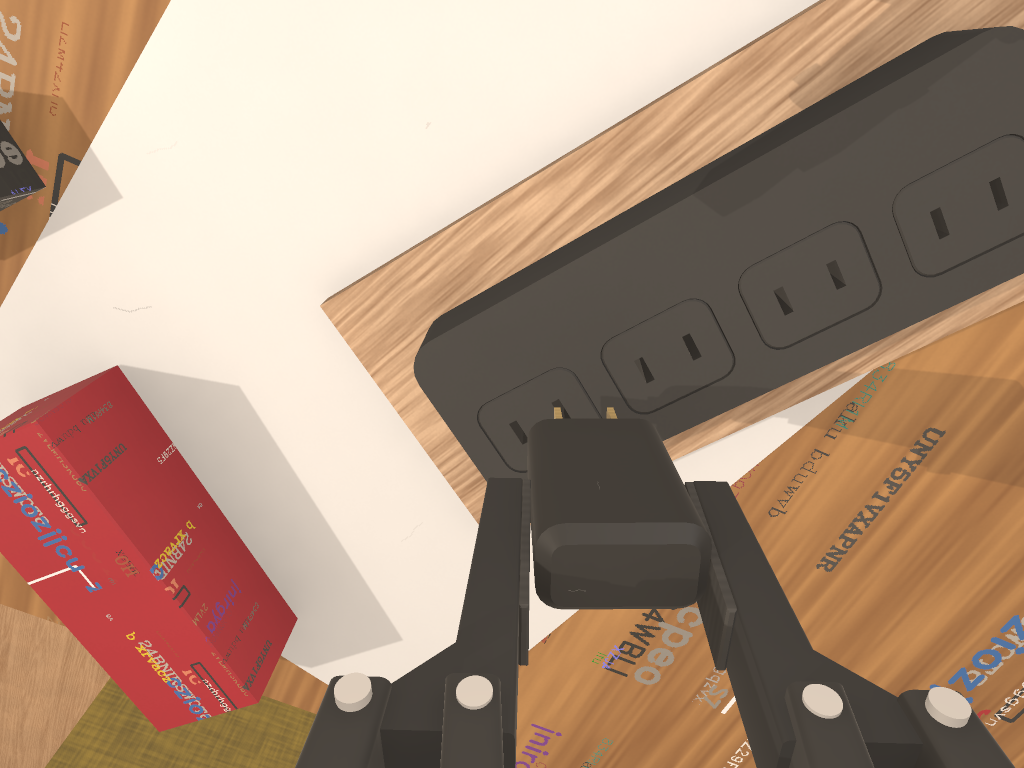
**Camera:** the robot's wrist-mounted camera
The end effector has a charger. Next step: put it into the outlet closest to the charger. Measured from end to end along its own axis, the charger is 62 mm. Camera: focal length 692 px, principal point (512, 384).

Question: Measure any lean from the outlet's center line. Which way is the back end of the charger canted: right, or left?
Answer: It's canted right.
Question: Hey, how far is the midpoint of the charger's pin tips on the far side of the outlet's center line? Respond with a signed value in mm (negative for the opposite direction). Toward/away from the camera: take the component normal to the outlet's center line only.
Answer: -6.2
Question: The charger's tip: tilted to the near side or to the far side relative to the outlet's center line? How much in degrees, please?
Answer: 4° to the far side
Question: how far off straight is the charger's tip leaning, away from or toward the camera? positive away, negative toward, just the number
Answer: +4°
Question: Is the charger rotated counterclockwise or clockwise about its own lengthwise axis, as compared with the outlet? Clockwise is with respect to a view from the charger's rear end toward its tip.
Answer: clockwise
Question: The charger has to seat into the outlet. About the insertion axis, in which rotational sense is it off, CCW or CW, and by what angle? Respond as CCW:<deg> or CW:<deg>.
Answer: CW:31
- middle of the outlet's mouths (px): (540, 422)
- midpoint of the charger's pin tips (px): (583, 418)
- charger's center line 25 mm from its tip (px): (595, 466)
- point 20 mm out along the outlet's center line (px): (538, 461)
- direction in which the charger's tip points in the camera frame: [-0.01, -0.35, 0.94]
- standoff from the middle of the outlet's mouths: 10.5 mm
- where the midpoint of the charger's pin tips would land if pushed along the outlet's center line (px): (581, 400)
